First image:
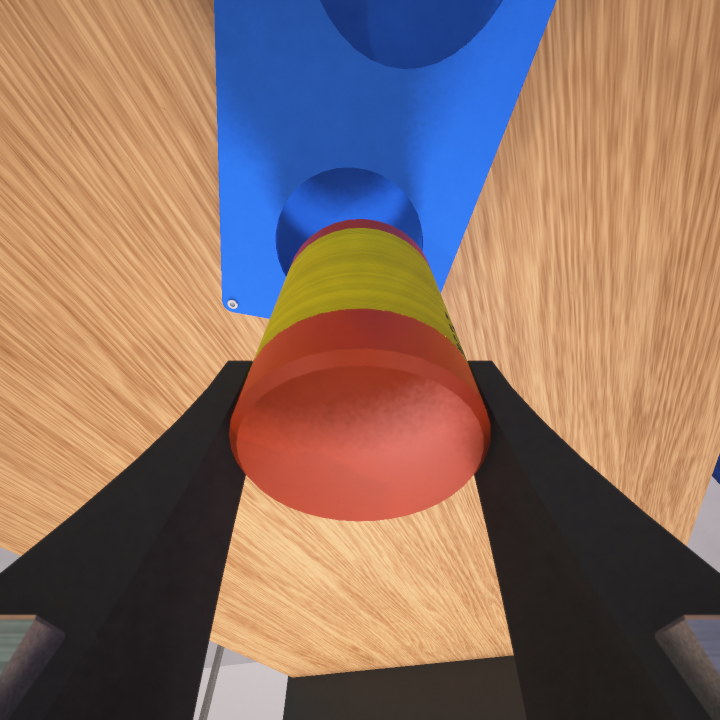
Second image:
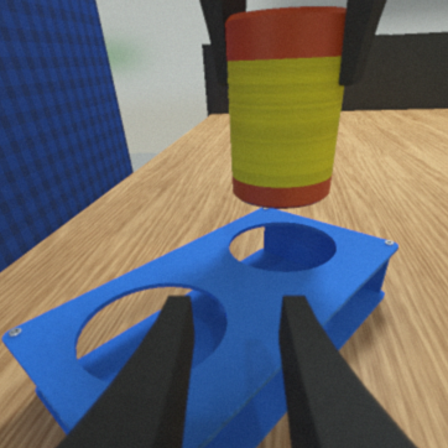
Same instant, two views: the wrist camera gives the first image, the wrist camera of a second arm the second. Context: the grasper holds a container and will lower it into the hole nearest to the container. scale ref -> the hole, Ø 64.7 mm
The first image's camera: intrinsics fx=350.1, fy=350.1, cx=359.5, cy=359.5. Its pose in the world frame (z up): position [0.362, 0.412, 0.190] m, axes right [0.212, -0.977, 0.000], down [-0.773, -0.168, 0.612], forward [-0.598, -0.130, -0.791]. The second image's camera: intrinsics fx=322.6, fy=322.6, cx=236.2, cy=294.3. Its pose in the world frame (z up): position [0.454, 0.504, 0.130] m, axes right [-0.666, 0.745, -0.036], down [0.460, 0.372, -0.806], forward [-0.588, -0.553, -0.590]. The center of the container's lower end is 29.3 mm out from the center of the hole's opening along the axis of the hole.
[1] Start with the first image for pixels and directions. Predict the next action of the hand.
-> Move the container 5 mm left and 5 mm to the near side. Then push it straight in.
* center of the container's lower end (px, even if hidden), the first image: [360, 291]
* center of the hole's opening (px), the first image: [349, 249]
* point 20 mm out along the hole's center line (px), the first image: [348, 268]
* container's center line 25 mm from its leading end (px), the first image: [360, 325]
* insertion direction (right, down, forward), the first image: [0.00, -0.61, 0.79]
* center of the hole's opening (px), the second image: [281, 243]
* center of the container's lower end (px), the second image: [280, 192]
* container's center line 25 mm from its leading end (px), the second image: [282, 145]
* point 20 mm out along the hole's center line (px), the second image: [283, 212]
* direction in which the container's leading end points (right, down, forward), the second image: [0.04, 0.81, 0.59]
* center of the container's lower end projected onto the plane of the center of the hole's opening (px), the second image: [278, 238]
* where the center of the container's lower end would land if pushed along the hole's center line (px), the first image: [360, 261]

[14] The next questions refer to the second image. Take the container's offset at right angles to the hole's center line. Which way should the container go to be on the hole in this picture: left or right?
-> right
